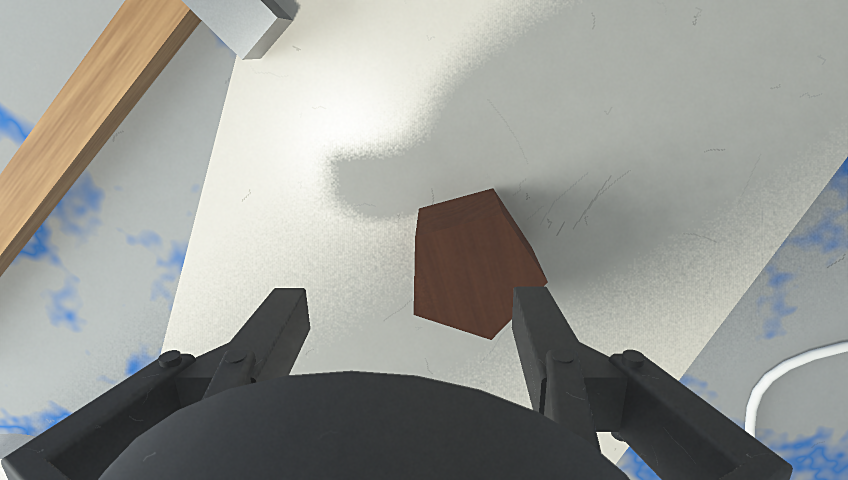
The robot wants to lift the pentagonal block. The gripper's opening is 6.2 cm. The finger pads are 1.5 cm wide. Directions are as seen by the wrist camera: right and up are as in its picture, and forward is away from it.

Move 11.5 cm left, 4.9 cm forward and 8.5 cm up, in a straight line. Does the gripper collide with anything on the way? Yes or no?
Yes

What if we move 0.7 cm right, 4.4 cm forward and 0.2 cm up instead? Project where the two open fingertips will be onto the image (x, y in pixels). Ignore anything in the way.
[351, 287] and [509, 286]

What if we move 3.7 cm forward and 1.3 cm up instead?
[331, 260] and [494, 259]

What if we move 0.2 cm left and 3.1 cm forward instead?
[321, 297] and [490, 296]
